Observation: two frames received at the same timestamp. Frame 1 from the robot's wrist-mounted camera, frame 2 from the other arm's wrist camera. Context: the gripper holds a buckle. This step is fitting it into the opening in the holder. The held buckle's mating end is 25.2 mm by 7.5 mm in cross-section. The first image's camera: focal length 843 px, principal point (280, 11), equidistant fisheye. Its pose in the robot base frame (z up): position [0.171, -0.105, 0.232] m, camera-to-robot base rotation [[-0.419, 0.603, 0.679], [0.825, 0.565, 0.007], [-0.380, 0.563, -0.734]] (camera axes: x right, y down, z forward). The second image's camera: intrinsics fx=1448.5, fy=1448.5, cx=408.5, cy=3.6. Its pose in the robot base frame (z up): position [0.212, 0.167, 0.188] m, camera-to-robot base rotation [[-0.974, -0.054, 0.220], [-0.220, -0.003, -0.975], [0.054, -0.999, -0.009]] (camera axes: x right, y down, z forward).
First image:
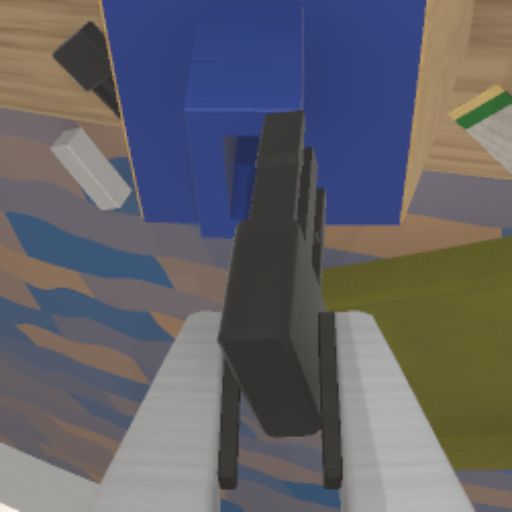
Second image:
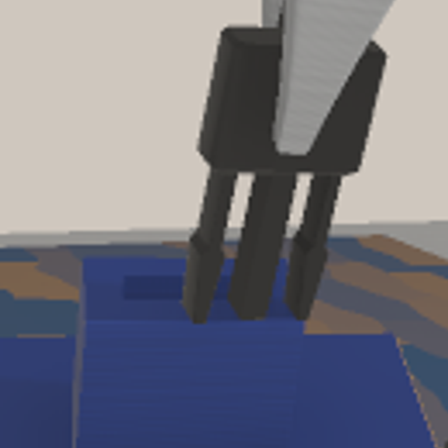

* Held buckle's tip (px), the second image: (245, 311)
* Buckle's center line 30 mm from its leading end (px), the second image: (278, 163)
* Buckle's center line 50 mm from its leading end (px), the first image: (275, 371)

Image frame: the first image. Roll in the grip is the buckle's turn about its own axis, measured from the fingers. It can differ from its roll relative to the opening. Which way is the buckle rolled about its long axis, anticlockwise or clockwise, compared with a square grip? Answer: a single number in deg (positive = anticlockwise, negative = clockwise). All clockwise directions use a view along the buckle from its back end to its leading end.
13

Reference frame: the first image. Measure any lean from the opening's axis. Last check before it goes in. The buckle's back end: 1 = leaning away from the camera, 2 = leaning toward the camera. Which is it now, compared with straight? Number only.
2

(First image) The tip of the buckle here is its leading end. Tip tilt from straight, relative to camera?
6° away from the camera.
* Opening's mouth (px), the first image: (246, 180)

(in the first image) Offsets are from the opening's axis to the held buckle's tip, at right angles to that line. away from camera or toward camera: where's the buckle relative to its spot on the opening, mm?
toward camera, 9.2 mm

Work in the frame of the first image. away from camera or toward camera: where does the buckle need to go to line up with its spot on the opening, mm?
away from camera, 9.2 mm
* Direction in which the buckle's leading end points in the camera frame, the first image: [0.08, -0.52, 0.85]
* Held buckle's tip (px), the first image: (296, 157)

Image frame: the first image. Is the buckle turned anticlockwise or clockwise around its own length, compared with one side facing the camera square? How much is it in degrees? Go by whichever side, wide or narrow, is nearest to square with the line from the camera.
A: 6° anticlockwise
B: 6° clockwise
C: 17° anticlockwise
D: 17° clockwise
C
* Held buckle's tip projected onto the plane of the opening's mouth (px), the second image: (244, 318)
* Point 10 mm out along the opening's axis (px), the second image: (197, 241)

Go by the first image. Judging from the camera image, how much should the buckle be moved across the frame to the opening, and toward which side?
9.6 mm toward the left

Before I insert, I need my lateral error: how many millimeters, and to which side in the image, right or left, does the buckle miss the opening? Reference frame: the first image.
9.6 mm, right

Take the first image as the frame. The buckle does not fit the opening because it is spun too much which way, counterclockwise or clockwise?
counterclockwise

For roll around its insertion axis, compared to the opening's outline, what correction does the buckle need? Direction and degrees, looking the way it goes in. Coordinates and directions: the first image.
Clockwise 12°
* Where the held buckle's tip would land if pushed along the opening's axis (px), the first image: (296, 151)
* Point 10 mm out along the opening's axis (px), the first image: (244, 218)
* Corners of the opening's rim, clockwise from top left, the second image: (120, 275), (258, 275), (263, 299), (122, 300)
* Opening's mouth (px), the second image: (192, 287)

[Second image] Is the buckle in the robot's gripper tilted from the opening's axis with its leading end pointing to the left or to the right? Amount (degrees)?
Left, 5°
